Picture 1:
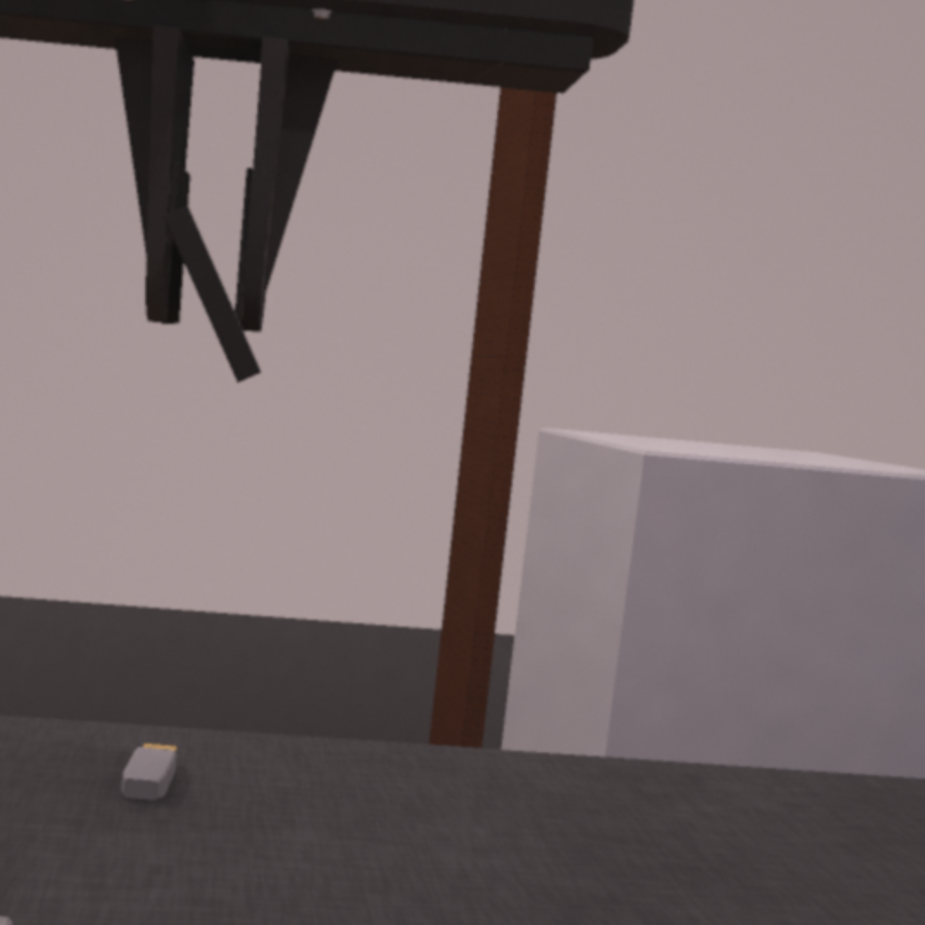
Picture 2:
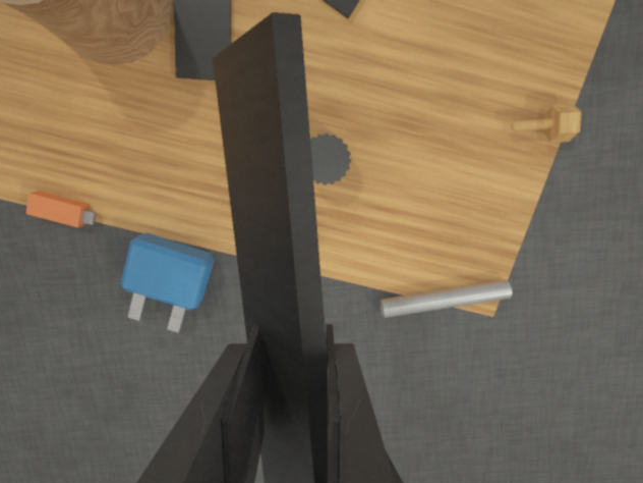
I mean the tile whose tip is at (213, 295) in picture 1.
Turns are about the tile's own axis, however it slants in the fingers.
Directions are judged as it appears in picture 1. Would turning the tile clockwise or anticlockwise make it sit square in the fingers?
Clockwise
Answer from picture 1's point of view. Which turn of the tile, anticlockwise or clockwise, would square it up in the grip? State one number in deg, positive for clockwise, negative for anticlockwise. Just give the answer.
29
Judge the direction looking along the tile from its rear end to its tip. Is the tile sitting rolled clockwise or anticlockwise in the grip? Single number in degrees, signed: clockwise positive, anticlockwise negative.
29
